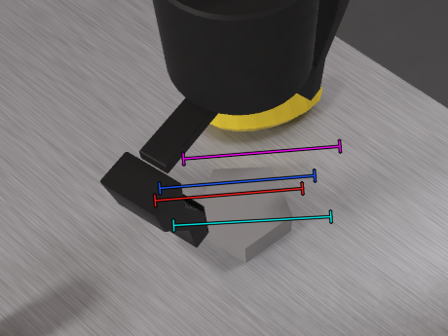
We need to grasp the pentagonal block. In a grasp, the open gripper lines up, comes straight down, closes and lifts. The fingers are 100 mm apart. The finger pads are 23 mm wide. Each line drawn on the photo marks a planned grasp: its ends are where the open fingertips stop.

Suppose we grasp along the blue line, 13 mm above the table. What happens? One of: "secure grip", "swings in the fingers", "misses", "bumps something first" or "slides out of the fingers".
secure grip
